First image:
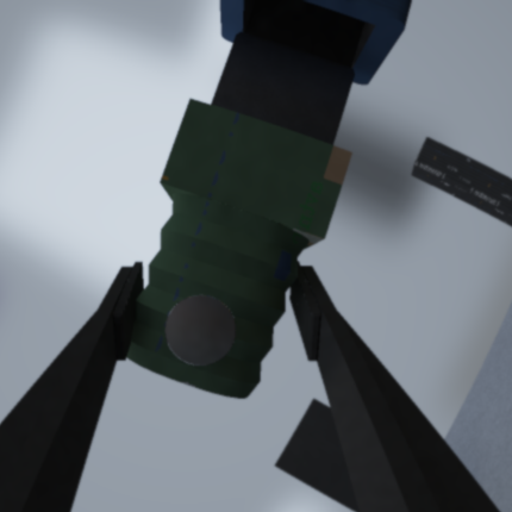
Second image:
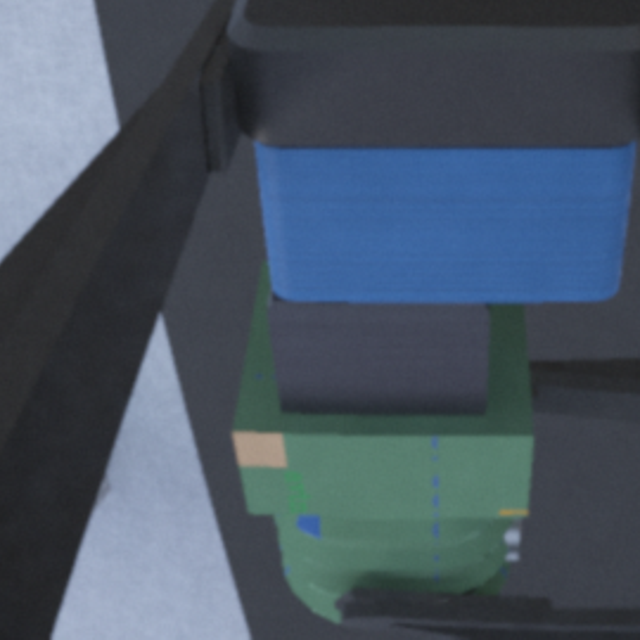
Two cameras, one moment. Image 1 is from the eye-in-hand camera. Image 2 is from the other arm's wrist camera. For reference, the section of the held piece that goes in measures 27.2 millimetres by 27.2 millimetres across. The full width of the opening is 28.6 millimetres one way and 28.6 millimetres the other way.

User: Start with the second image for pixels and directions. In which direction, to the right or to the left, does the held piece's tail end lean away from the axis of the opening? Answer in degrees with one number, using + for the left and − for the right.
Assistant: 0
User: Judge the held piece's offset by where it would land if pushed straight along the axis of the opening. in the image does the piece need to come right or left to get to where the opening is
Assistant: right
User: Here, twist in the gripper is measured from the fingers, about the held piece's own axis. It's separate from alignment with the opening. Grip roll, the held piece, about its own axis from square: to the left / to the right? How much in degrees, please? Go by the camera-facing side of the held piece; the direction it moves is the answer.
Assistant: left, 1°
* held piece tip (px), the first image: (291, 70)
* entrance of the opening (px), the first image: (302, 30)
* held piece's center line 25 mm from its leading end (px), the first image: (259, 164)
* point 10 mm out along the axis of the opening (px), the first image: (290, 67)
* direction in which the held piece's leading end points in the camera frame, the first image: [0.33, -0.94, -0.05]
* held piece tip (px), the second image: (382, 233)
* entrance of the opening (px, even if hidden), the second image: (445, 191)
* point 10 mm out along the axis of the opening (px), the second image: (445, 251)
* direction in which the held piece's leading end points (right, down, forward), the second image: [0.00, -0.86, -0.52]
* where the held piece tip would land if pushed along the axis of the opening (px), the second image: (380, 190)
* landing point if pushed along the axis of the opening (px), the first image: (299, 44)
